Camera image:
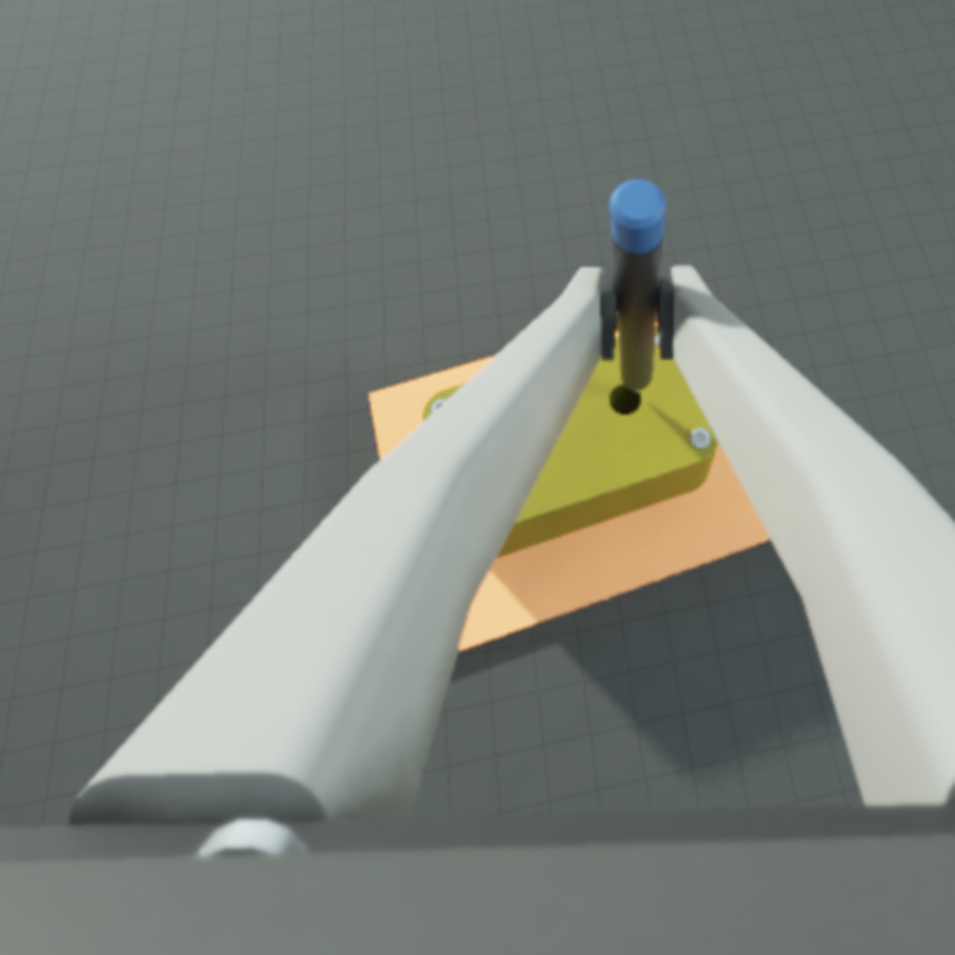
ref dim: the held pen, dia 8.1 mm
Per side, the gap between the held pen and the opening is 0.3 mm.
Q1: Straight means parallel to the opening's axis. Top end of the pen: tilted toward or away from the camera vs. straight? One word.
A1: toward
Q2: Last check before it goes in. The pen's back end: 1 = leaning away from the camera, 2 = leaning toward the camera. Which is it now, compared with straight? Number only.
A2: 2
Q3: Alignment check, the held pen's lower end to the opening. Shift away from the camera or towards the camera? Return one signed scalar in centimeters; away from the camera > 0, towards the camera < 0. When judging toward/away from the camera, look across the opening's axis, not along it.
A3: -0.13
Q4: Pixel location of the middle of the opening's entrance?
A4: (625, 399)
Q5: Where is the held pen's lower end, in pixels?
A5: (636, 391)
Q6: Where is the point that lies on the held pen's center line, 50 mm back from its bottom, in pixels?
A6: (636, 329)
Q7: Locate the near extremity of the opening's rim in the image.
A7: (625, 415)
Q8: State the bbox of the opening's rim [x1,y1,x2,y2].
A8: [608, 383, 641, 415]
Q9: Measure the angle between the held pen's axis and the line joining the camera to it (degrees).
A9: 15 degrees
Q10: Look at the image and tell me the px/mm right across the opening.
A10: 3.8
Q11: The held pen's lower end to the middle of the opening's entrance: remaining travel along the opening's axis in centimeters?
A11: 0.23 cm
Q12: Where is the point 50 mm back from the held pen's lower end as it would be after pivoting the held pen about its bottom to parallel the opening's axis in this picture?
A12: (636, 315)
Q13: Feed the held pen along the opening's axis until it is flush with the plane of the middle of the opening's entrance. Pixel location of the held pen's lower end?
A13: (636, 393)
